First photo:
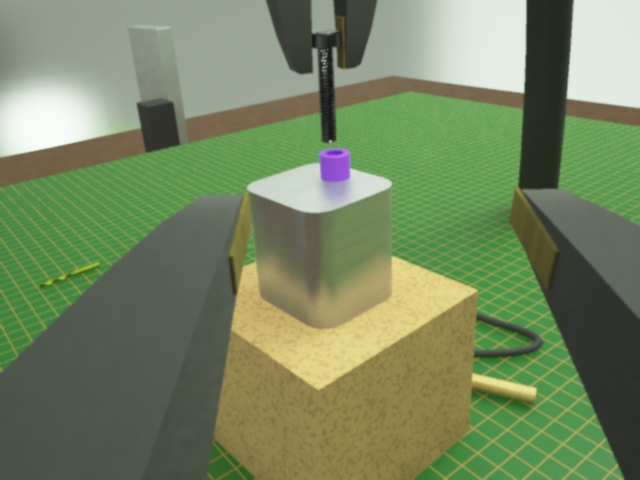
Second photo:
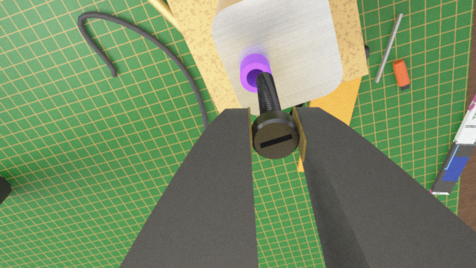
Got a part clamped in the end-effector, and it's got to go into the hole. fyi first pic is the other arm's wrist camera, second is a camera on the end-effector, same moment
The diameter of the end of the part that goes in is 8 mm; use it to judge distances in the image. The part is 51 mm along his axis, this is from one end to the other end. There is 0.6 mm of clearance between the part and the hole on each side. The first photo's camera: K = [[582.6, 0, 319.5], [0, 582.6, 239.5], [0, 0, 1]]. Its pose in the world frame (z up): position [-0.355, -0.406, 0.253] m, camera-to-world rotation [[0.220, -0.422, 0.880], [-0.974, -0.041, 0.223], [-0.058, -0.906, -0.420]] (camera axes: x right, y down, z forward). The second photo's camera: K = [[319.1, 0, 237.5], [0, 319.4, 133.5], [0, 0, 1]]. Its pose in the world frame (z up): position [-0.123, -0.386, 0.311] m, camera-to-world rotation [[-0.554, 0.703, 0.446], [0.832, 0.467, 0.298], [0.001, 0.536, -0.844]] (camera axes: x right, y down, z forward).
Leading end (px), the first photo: [329, 140]
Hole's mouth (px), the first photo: [334, 152]
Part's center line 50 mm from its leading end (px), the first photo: [324, 33]
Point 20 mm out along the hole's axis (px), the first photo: [332, 112]
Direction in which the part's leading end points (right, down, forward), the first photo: [0.05, 0.90, 0.43]
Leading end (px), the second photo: [264, 79]
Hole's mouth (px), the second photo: [256, 78]
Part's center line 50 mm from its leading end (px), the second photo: [275, 139]
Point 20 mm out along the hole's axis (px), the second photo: [258, 96]
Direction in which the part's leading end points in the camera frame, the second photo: [0.00, -0.52, 0.85]
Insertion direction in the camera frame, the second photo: [0.00, -0.54, 0.84]
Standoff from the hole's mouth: 7.3 mm
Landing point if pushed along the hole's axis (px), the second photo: [263, 73]
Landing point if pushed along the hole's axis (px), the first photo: [329, 155]

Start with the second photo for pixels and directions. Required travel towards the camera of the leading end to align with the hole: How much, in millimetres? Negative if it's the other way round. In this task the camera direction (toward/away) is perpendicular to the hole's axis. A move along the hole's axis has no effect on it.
-1.7

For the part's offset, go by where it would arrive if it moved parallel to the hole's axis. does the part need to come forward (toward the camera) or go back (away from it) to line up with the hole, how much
back, 1.7 mm

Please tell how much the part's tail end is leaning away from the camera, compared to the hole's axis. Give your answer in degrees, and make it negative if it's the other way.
-1
